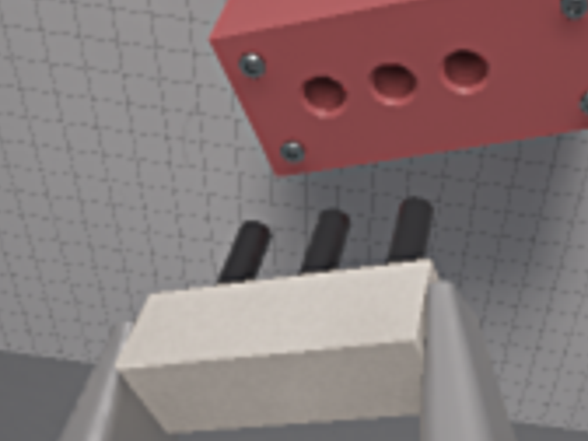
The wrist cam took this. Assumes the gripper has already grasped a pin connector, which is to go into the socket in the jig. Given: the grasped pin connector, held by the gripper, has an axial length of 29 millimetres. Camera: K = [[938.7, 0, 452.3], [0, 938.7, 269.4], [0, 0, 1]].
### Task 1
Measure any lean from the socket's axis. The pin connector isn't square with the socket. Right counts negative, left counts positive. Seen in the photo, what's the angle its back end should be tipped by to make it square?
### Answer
-2.4°
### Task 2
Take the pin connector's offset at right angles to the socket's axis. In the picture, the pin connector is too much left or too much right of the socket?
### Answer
Too much left
